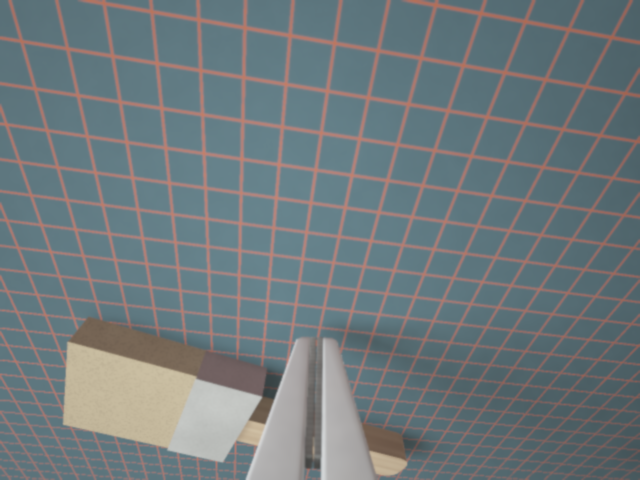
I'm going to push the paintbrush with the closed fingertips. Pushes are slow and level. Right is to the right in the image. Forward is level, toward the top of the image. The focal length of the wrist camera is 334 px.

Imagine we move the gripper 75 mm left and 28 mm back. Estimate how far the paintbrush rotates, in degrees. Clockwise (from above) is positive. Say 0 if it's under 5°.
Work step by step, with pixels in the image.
The push goes from (316, 342) to (129, 386).
In the image, it goes mostly left.
The center of mass is at (220, 411). Projected to the push's height, it's at (218, 417).
The push's line passes above the center of mass.
Pushing left, above the center of mass, turns it counterclockwise.
Answer: -19

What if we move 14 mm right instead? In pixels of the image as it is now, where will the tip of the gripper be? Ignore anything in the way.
(355, 344)
